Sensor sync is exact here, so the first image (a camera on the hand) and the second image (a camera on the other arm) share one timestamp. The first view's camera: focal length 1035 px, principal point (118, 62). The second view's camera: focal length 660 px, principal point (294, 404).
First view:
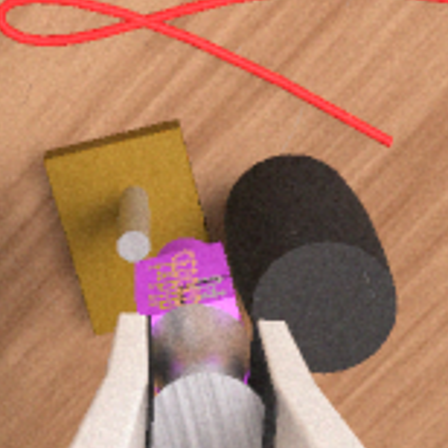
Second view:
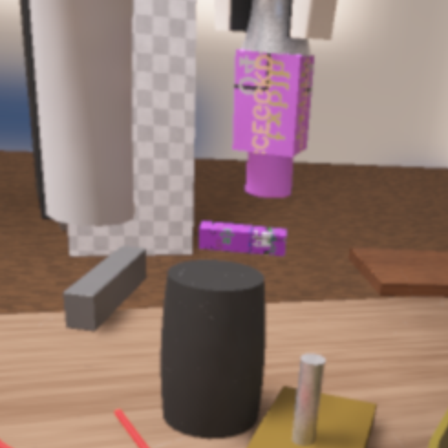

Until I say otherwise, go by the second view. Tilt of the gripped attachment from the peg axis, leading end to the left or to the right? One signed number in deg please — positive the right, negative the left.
1
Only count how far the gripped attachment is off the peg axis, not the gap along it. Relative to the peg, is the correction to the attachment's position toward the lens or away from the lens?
Away from the lens
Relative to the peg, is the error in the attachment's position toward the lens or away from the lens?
Toward the lens
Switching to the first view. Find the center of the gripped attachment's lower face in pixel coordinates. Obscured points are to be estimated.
(185, 266)
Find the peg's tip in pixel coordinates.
(133, 246)
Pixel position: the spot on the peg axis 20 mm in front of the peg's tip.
(133, 277)
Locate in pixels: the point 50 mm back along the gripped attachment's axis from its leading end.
(201, 386)
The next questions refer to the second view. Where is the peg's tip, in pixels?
(313, 359)
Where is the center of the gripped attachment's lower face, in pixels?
(268, 192)
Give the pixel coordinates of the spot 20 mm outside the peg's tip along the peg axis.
(319, 309)
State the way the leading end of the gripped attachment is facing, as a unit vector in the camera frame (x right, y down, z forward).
[-0.08, 0.87, 0.49]
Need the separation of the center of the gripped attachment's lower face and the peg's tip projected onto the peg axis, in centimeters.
6.20 cm
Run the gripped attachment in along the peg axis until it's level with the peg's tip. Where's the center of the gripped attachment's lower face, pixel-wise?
(255, 371)
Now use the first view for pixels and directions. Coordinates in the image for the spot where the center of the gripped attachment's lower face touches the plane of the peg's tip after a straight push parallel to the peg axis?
(175, 170)
